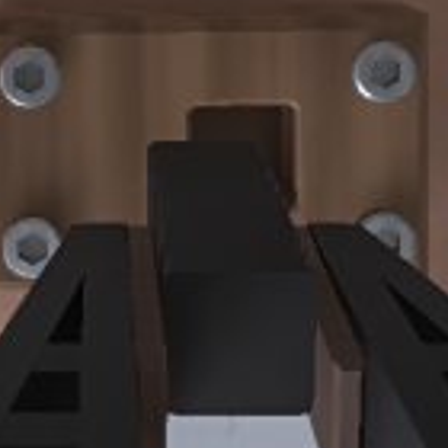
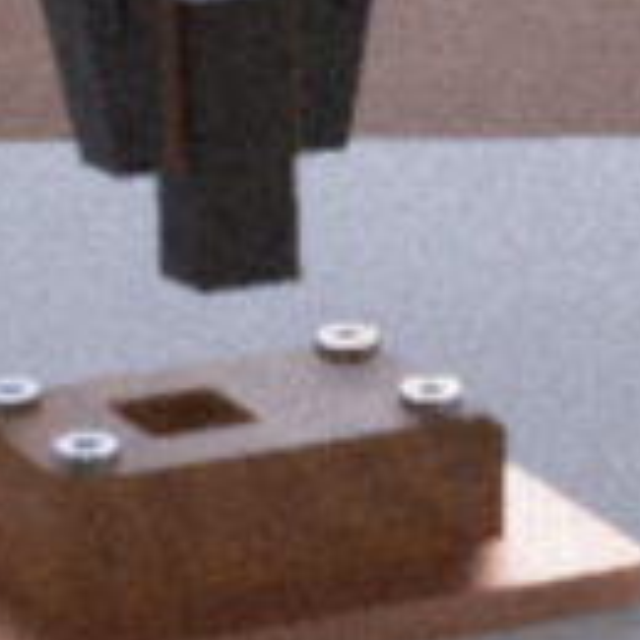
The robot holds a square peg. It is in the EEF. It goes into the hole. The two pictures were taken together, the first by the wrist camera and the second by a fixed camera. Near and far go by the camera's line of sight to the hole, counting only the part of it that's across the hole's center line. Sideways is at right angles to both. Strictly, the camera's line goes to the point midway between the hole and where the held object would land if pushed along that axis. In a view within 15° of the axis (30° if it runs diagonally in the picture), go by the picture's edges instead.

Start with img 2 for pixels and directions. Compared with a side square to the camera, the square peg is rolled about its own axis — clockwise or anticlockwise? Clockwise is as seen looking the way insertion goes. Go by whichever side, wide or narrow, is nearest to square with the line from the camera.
Anticlockwise

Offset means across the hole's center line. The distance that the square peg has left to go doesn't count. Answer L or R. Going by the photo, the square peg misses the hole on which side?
R

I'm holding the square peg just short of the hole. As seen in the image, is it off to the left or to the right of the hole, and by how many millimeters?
To the right, 4.6 mm

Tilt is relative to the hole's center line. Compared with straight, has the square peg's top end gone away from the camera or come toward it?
Away

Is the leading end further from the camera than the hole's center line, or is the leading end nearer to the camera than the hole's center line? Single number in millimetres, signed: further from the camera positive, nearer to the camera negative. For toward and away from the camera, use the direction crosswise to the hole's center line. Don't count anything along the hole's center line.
2.7

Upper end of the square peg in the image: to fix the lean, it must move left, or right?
right

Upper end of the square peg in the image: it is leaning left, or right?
left

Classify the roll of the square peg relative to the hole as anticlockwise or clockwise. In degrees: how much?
Clockwise, 1°
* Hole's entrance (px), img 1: (243, 158)
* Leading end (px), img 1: (204, 196)
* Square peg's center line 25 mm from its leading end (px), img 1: (233, 320)
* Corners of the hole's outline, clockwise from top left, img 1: (189, 106), (297, 104), (297, 210), (190, 212)
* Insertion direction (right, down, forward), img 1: [0.00, -0.06, 1.00]
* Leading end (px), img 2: (230, 278)
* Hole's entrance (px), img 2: (182, 412)
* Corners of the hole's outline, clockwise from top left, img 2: (105, 403), (209, 387), (260, 421), (154, 438)
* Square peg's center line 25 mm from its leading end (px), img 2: (220, 23)
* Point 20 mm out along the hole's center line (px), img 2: (181, 214)
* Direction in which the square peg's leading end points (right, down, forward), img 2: [0.03, 0.99, 0.16]
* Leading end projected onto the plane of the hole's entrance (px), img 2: (230, 402)
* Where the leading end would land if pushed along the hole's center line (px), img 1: (193, 163)

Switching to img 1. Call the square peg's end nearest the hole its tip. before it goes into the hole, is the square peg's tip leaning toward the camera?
yes

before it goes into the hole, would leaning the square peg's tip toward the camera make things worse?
yes
